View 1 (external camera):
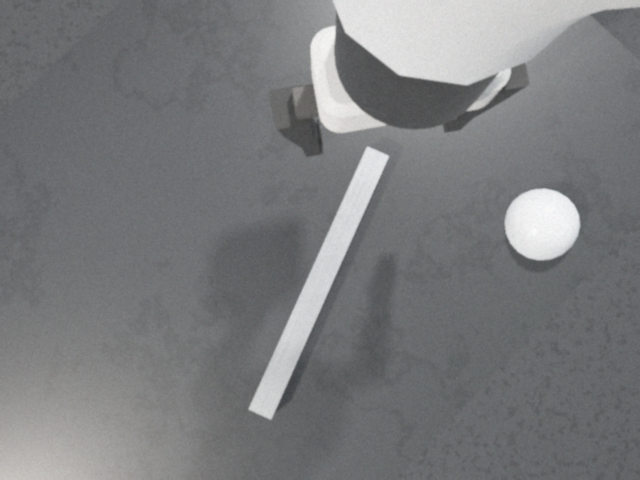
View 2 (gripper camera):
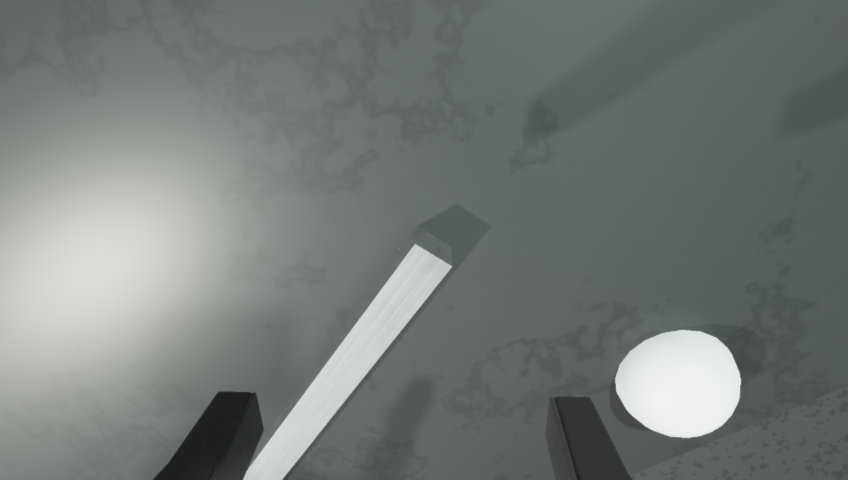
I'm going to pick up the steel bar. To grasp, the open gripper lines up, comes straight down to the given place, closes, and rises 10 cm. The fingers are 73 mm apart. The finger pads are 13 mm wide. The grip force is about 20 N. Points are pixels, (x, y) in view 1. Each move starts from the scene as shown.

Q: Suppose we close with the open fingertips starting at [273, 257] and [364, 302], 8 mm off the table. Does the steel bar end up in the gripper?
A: Yes

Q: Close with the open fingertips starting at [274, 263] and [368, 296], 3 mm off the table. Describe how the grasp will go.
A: It's held firmly, and lifts cleanly.

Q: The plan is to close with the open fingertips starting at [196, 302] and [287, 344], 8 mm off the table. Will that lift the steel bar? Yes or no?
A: No

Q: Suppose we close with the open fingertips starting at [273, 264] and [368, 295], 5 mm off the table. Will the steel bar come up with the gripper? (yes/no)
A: yes

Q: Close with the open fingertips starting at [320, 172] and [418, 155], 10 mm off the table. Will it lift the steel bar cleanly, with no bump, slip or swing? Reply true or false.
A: false

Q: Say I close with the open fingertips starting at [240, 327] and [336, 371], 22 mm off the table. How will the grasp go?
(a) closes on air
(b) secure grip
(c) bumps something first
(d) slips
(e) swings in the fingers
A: a
